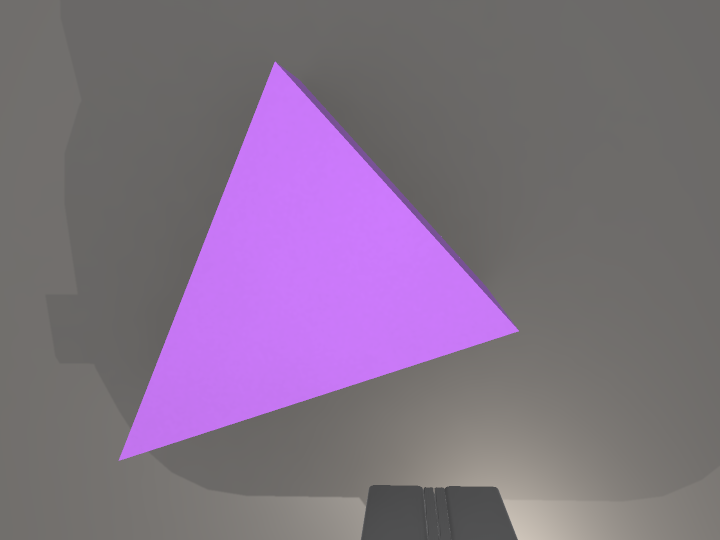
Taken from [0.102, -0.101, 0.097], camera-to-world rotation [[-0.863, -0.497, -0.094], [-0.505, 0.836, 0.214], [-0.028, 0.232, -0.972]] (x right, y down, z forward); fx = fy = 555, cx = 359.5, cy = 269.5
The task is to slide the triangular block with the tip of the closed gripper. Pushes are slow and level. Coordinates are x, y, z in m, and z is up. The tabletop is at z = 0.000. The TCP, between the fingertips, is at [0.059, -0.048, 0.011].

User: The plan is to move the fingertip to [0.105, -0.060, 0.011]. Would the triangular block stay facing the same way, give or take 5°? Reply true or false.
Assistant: false
